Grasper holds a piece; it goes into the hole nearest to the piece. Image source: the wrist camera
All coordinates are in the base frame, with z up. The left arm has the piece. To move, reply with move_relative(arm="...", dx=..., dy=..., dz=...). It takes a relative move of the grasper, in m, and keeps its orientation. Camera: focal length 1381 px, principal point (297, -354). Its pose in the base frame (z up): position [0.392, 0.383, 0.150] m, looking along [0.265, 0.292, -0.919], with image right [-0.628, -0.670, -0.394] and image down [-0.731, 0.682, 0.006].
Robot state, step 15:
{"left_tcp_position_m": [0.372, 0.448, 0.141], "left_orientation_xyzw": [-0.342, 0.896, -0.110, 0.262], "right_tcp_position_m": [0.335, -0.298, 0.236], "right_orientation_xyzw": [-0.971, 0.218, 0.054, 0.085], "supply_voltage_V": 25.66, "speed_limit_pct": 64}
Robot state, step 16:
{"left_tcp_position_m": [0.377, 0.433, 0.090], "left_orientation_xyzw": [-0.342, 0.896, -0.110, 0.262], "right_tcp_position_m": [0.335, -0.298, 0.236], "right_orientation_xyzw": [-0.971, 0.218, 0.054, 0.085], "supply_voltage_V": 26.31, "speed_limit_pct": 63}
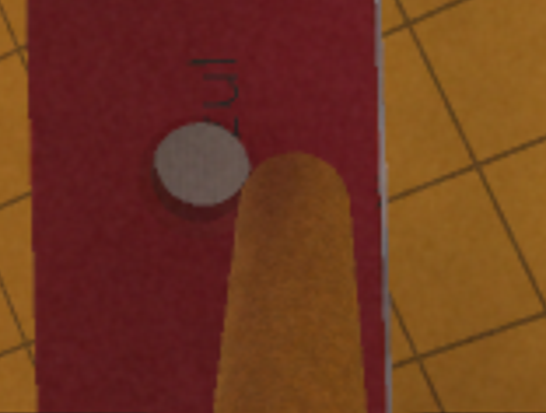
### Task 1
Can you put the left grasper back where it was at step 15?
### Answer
move_relative(arm="left", dx=-0.005, dy=0.015, dz=0.051)
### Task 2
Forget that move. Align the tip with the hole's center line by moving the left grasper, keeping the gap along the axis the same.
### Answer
move_relative(arm="left", dx=0.003, dy=0.008, dz=0.003)
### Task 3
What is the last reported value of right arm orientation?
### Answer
[-0.971, 0.218, 0.054, 0.085]
